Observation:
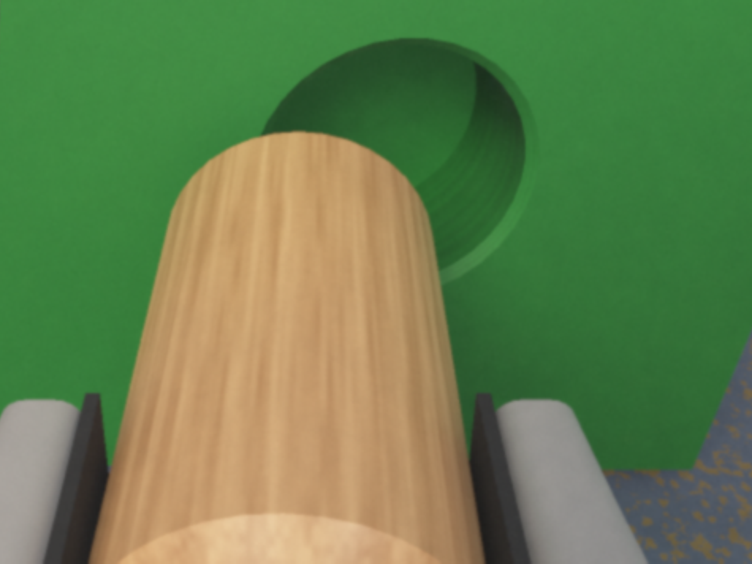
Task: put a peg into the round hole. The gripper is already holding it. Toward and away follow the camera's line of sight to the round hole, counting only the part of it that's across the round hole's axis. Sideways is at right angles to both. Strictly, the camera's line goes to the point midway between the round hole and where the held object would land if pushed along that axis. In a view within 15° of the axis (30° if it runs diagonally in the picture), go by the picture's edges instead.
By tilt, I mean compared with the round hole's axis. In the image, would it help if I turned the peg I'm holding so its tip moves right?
No

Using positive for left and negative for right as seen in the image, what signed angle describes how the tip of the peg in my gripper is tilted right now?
-10°

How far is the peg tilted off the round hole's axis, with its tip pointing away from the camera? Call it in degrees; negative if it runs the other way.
4

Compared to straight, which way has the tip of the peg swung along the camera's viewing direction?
Away from the camera

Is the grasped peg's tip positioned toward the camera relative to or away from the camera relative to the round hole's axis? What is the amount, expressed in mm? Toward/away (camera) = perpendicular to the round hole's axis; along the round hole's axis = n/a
0.3 mm away

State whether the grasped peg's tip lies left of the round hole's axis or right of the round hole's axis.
left

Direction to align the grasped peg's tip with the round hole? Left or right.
right
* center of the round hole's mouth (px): (396, 177)
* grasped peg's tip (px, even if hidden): (299, 241)
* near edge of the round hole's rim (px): (353, 60)
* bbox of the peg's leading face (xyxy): [188, 142, 411, 330]
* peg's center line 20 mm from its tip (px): (295, 361)
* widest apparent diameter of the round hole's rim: 276 px
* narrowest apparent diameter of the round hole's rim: 232 px
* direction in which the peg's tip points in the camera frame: [0.03, -0.49, 0.87]
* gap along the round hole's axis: 4.1 mm
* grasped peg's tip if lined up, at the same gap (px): (405, 195)
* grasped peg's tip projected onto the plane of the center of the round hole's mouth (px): (293, 221)
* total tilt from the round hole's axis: 11°
